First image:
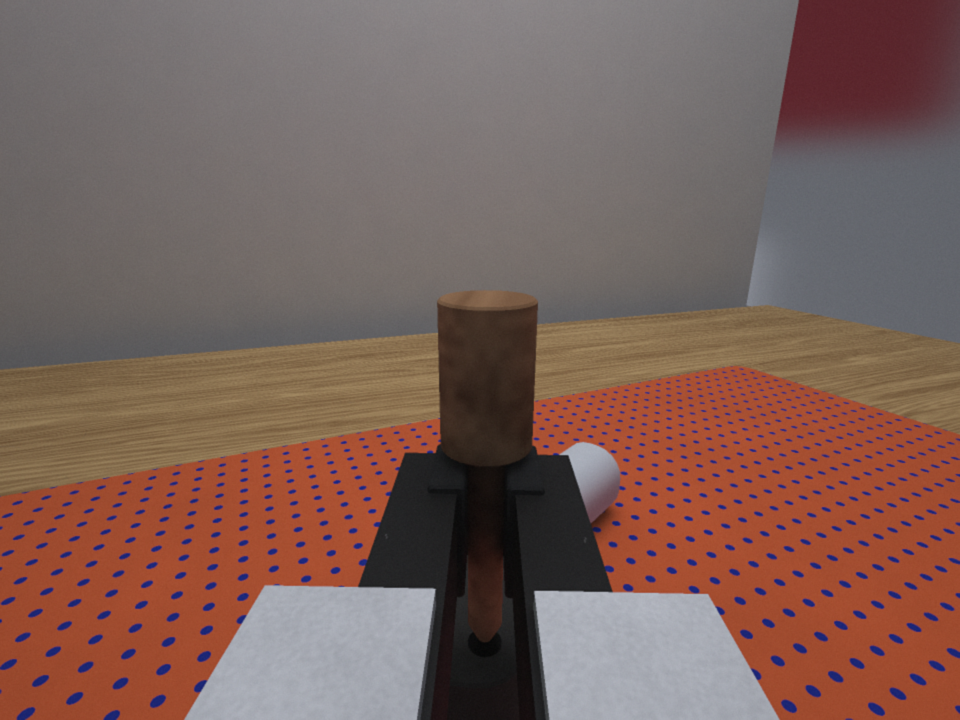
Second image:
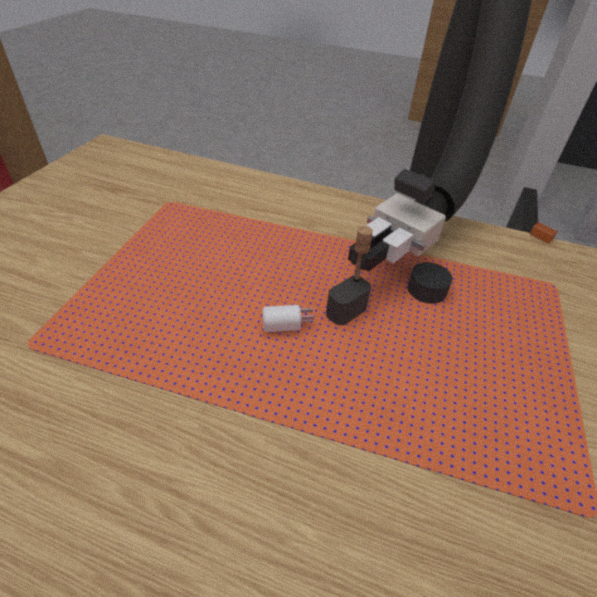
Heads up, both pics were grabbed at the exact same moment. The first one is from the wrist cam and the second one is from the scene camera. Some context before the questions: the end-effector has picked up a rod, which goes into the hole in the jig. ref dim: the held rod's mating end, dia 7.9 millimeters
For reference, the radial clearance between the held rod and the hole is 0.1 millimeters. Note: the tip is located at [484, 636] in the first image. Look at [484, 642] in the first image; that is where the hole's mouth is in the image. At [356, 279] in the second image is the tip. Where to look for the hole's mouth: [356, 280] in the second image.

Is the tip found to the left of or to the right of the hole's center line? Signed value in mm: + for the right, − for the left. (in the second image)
0.1

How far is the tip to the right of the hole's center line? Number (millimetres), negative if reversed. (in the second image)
0.1

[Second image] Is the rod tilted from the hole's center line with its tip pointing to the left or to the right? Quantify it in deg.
0°
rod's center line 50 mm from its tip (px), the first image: [486, 444]
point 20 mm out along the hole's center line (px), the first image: [485, 572]
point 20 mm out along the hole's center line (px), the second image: [358, 268]
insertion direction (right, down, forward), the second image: [-0.04, 0.72, 0.70]
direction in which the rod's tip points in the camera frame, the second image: [-0.05, 0.72, 0.70]
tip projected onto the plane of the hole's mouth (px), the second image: [356, 280]
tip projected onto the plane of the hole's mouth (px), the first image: [484, 642]
